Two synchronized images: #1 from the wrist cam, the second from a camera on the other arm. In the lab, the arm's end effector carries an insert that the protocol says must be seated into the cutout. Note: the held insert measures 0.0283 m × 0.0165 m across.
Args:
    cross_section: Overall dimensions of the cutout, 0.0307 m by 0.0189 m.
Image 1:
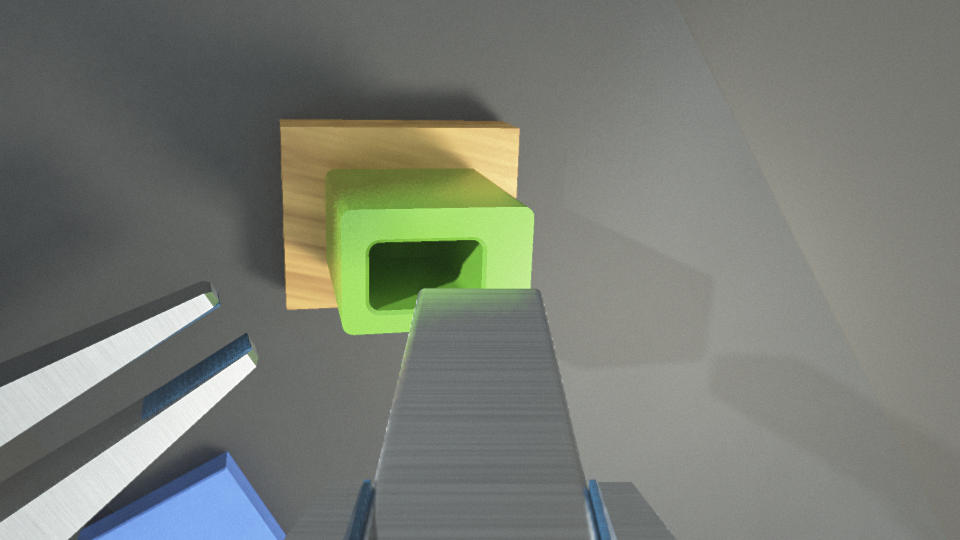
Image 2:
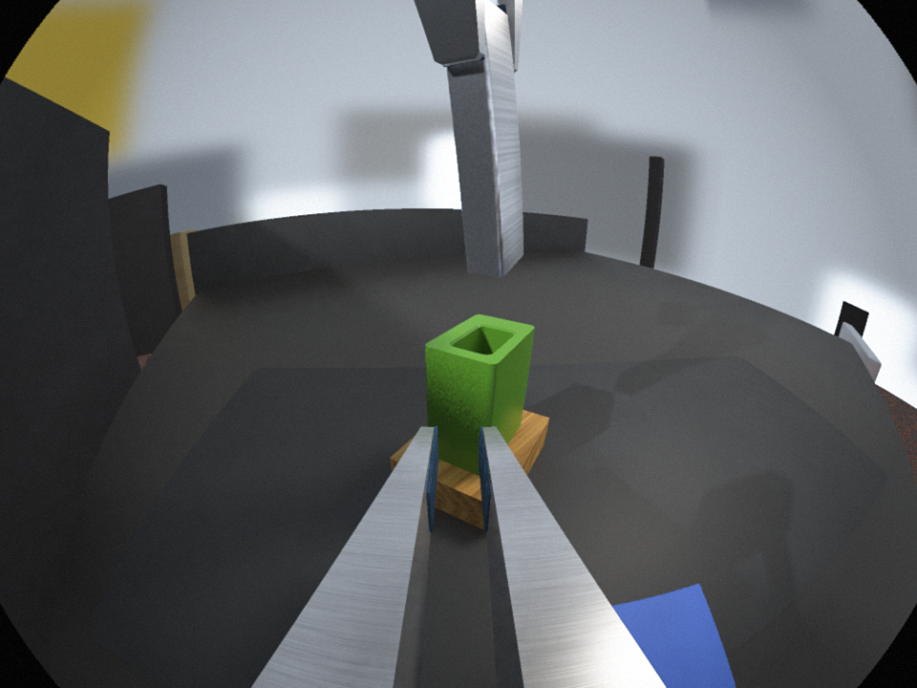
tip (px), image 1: [479, 322]
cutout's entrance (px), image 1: [427, 276]
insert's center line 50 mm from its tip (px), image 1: [479, 422]
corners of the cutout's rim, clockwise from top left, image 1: [369, 243], [484, 240], [481, 307], [369, 312]
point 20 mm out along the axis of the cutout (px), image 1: [441, 300]
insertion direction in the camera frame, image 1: [-0.24, -0.28, 0.93]
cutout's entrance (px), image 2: [484, 337]
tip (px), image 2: [497, 262]
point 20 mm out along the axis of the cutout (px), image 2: [487, 295]
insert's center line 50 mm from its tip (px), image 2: [489, 147]
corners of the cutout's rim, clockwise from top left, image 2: [449, 344], [481, 324], [515, 331], [489, 355]
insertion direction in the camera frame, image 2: [-0.03, 0.92, 0.40]
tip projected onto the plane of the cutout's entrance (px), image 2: [492, 334]
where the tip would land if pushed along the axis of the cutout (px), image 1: [449, 279]
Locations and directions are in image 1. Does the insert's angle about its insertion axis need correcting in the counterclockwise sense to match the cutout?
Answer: No.
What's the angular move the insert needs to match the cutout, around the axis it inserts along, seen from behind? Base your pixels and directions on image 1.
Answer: 2 degrees clockwise
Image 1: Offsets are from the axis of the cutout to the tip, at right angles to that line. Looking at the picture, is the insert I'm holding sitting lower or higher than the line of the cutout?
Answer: lower
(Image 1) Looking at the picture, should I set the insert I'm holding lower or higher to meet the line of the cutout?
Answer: higher
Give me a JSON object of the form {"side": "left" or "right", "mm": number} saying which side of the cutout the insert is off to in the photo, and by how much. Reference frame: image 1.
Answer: {"side": "right", "mm": 6.1}
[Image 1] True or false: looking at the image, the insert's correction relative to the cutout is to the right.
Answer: False
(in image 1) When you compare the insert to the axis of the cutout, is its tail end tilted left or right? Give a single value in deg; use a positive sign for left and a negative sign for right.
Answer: 14
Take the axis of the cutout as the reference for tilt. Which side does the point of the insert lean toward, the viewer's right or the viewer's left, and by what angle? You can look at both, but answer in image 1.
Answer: The viewer's right, 14°
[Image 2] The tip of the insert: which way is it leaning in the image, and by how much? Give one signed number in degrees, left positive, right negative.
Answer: -6°
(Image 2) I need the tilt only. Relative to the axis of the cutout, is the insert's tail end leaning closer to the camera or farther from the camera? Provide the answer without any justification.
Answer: closer
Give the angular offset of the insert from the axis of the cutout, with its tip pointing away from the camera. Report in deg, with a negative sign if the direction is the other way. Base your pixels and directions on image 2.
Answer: 13
